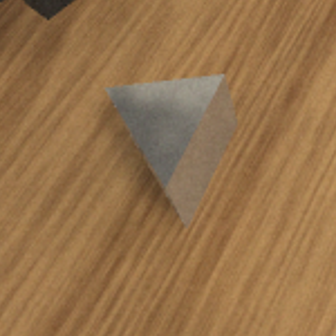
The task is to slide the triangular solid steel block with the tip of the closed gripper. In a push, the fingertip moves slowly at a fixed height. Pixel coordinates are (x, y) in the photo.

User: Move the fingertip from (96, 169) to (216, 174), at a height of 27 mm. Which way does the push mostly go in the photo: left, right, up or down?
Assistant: right

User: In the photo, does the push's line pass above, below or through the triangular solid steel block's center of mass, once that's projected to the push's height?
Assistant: Below it

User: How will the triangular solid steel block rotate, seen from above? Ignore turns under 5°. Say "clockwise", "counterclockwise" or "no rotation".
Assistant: counterclockwise
